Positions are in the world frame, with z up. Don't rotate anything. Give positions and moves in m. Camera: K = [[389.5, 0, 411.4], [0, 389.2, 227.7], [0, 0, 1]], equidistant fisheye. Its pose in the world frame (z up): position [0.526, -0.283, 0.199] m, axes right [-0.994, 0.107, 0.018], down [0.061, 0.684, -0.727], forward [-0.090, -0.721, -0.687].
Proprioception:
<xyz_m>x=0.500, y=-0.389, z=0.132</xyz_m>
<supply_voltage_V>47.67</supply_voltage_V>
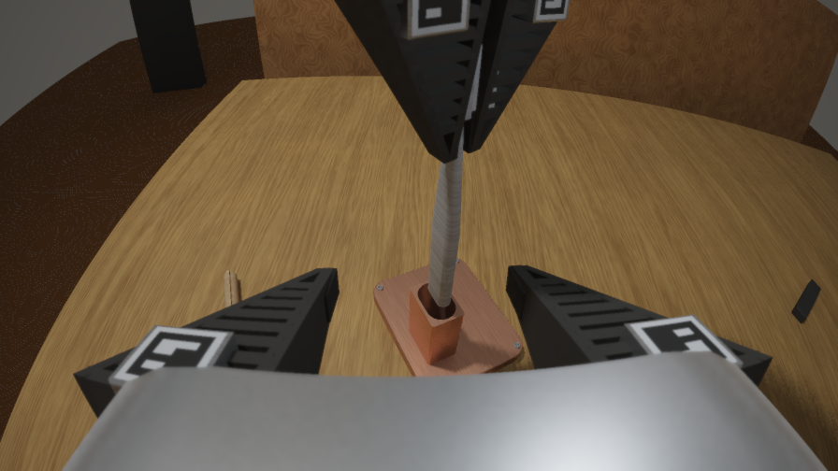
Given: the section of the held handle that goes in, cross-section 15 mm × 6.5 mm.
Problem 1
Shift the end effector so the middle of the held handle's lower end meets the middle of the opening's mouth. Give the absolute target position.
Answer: x=0.501, y=-0.390, z=0.130
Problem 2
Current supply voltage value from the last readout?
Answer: 47.67 V
